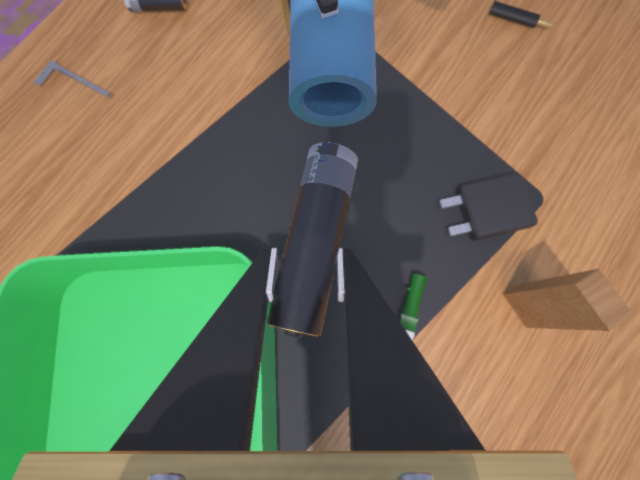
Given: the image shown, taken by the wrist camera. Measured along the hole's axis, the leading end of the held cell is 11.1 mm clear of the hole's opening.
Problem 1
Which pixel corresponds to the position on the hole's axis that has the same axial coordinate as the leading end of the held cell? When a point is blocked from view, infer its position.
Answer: (332, 142)
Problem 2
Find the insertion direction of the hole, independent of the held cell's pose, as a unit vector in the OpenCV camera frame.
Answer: [0.00, -0.99, 0.16]
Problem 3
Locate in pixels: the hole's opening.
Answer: (332, 103)
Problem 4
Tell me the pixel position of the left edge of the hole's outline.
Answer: (303, 104)
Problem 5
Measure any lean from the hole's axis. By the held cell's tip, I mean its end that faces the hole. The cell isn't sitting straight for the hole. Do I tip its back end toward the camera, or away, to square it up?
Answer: Away
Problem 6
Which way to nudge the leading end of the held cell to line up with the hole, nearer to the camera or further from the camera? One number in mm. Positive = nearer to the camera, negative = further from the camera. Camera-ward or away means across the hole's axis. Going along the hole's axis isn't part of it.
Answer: 8.1
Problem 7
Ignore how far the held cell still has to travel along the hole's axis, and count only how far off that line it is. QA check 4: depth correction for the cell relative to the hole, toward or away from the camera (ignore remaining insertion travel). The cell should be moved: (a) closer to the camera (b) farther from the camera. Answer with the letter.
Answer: a
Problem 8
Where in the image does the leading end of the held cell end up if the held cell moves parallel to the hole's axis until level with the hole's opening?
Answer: (333, 120)
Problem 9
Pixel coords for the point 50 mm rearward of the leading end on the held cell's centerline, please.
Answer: (292, 330)
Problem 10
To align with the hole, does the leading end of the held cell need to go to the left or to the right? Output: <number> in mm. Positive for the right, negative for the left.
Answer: -0.2
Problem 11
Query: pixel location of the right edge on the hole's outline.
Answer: (361, 103)
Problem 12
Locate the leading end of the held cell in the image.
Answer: (333, 155)
